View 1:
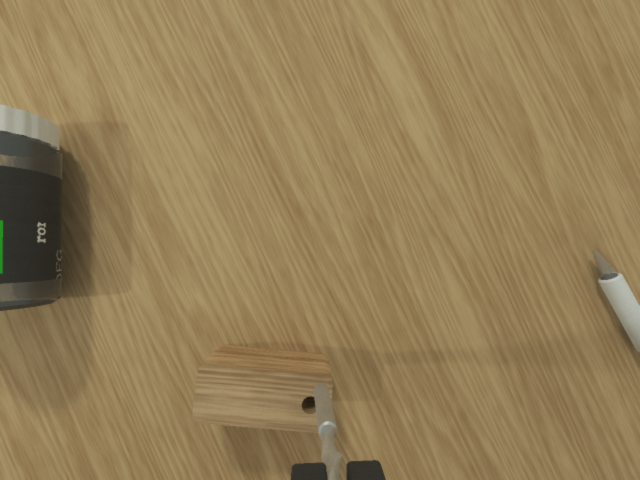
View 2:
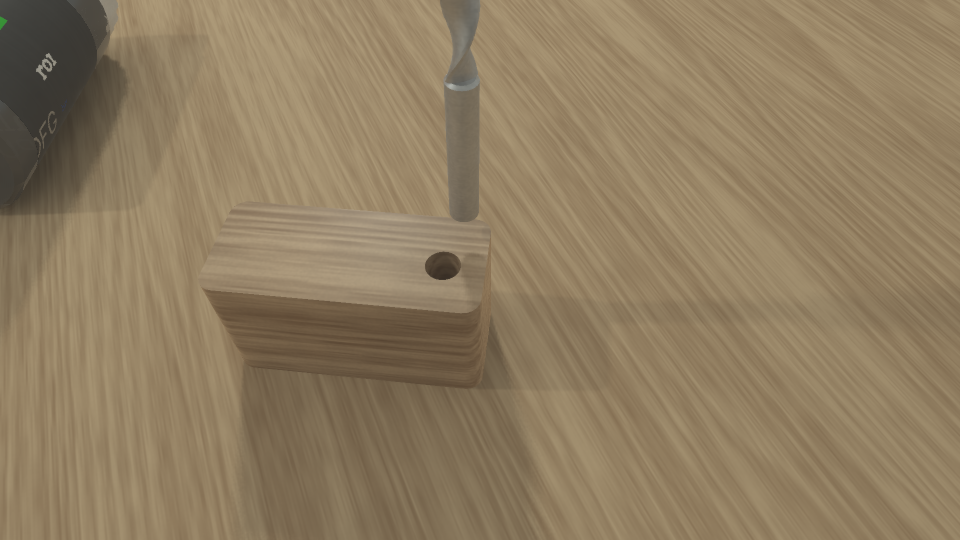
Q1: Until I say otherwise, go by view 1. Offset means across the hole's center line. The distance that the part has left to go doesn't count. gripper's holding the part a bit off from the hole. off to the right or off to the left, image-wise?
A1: to the right
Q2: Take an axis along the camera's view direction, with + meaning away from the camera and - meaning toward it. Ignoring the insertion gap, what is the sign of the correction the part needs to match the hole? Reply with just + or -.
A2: +
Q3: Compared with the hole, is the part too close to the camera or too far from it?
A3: Too close
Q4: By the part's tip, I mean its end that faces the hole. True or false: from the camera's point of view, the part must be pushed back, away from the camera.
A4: True
